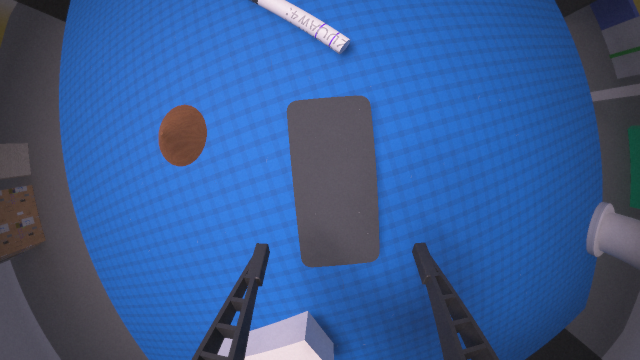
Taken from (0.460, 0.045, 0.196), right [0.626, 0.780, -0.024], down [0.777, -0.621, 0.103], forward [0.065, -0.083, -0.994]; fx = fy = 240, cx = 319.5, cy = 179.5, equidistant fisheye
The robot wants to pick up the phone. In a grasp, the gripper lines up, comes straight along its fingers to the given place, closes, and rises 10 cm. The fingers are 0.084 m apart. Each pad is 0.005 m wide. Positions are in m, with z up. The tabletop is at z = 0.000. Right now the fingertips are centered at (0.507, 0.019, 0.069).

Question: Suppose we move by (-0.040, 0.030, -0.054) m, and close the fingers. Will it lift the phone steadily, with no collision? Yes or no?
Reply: No

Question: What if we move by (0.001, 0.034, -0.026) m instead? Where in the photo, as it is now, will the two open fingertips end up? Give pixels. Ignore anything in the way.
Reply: (317, 205) and (437, 204)

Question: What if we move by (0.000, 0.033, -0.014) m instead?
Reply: (315, 208) and (444, 207)
